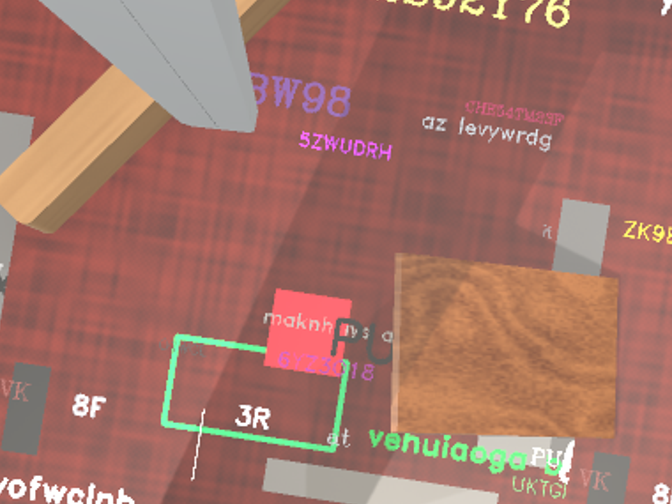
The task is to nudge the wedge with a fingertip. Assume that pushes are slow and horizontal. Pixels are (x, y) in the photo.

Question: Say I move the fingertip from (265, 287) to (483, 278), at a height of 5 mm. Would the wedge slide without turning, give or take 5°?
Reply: No
